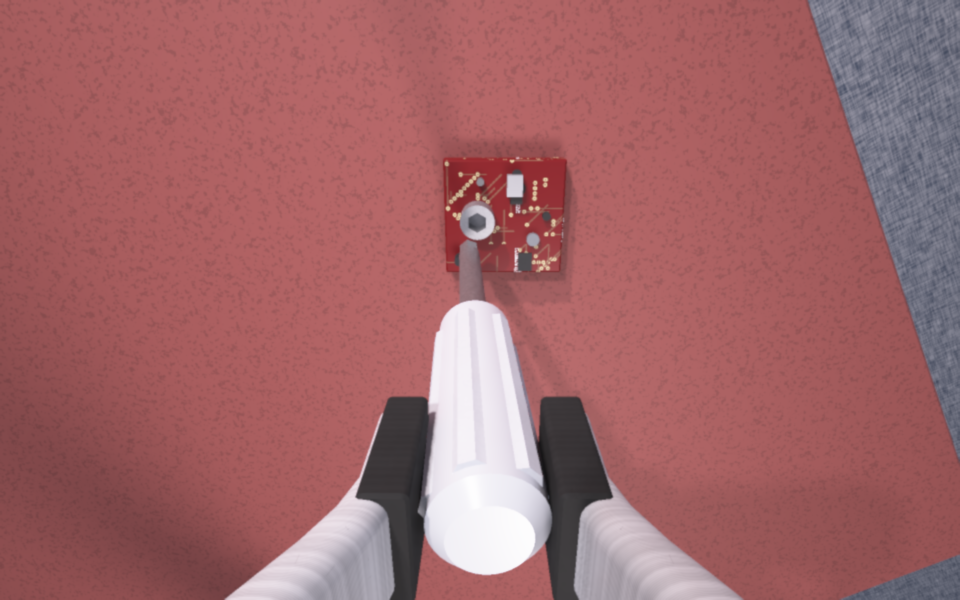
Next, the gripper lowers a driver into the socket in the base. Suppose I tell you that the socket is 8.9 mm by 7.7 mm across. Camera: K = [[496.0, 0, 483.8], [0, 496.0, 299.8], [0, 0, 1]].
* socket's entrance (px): [477, 222]
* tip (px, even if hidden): [468, 248]
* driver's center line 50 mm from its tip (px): [471, 289]

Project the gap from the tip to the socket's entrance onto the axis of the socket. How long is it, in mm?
Hard to tell when looking along the axis: probably 0 to 20 mm. A look from the side would settle it.
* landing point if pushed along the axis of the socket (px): [469, 242]

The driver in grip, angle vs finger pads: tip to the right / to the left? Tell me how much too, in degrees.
left, 2.8 degrees

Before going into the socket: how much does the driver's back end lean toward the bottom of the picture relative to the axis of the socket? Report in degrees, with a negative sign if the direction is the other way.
-0.2

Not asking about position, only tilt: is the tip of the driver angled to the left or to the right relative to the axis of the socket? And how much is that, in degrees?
left, 2.8 degrees

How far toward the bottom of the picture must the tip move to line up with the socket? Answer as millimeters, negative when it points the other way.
-8.9

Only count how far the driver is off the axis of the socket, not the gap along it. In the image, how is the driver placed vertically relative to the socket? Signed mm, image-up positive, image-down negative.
-8.9 mm

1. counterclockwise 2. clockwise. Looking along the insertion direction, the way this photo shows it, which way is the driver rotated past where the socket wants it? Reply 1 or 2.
1

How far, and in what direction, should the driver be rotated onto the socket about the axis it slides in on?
9.6 degrees clockwise

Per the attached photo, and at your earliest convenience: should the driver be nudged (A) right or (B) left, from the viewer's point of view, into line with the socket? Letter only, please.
A
